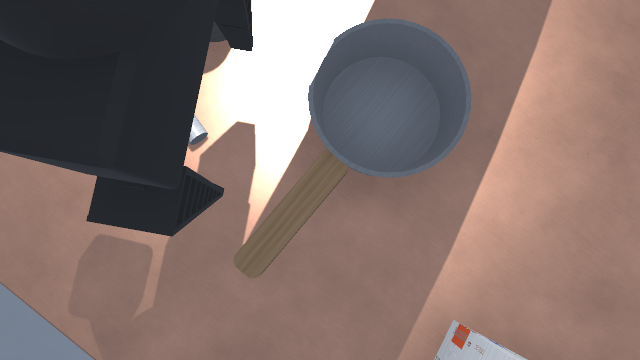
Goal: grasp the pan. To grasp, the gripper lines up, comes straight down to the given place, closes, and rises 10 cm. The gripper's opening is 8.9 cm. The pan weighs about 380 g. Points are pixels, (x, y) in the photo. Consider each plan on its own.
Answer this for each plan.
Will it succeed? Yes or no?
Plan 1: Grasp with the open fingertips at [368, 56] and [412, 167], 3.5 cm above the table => No
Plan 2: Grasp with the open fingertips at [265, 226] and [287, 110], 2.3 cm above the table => No
